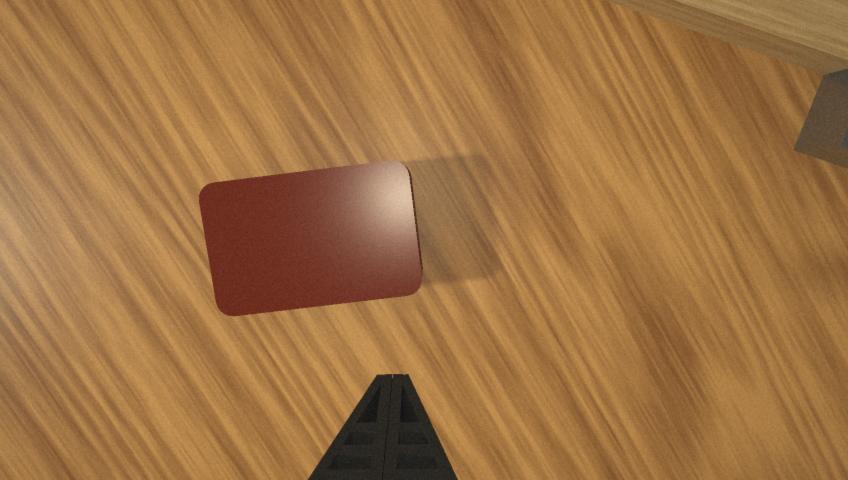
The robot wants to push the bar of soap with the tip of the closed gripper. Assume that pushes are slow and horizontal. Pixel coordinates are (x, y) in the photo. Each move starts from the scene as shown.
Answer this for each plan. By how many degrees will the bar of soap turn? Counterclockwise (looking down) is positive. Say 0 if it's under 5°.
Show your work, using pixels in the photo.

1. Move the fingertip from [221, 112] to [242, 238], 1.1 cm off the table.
Center of mass: [317, 236]
Looking along the push, its line passes 3.6 cm right of the center of mass.
Pushing on the right turns it counterclockwise.
Answer: 36

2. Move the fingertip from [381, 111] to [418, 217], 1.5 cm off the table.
Center of mass: [317, 236]
Looking along the push, its line passes 4.7 cm left of the center of mass.
Pushing on the left turns it clockwise.
Answer: -35

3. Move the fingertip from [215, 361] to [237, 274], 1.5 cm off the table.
Center of mass: [317, 236]
Looking along the push, its line passes 3.1 cm left of the center of mass.
Pushing on the left turns it clockwise.
Answer: -13
